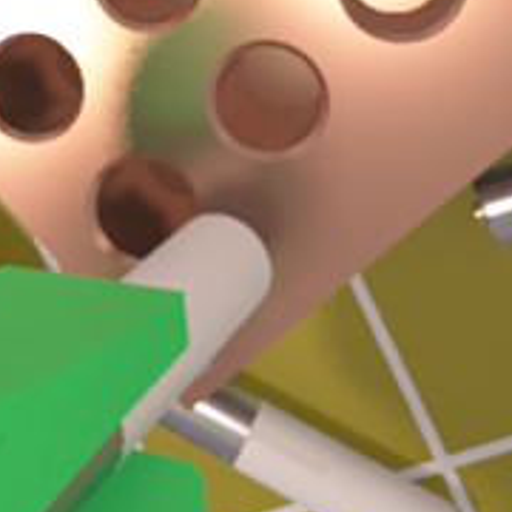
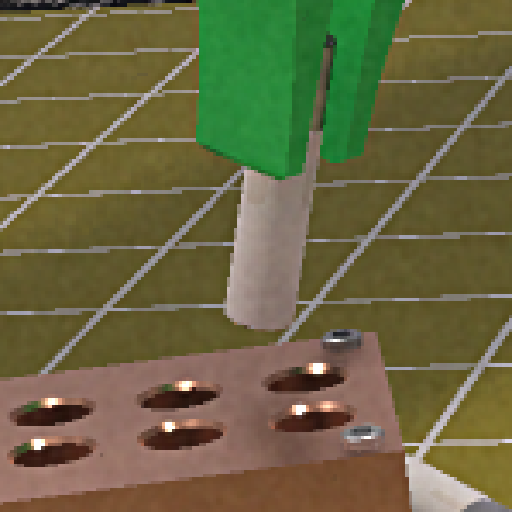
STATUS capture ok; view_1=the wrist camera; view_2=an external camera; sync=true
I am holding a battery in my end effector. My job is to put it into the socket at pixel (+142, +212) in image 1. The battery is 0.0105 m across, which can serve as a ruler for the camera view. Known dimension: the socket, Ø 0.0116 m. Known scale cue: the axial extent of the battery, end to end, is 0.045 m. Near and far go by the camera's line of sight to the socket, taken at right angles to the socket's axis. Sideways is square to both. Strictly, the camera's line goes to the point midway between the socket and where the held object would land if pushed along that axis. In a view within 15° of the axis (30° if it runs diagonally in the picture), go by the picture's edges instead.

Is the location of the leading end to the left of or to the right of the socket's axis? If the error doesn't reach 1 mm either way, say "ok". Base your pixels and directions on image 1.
Right
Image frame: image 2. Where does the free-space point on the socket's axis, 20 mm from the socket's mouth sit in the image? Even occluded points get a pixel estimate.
(288, 247)
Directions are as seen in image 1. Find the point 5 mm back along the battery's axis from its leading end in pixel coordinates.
(203, 281)
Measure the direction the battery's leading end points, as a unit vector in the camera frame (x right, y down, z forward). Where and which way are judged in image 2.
[-0.18, 0.84, 0.52]
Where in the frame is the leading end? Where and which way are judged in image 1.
(223, 261)
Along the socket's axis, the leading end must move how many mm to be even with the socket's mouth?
7.6 mm
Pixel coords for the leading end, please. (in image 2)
(258, 317)
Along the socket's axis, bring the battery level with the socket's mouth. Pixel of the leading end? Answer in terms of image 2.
(265, 366)
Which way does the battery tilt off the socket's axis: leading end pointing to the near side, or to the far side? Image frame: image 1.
Near side
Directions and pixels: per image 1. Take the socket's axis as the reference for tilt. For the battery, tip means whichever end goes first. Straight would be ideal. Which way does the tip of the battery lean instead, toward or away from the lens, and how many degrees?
Toward the lens, 13°
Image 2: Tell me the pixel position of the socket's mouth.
(305, 378)
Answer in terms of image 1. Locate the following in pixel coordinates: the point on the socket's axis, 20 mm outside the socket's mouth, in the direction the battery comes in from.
(96, 270)
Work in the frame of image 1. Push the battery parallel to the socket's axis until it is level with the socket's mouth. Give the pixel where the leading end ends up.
(233, 239)
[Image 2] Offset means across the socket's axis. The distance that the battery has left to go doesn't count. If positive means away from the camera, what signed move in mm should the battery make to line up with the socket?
-8.7 mm
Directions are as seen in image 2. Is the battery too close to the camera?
No.
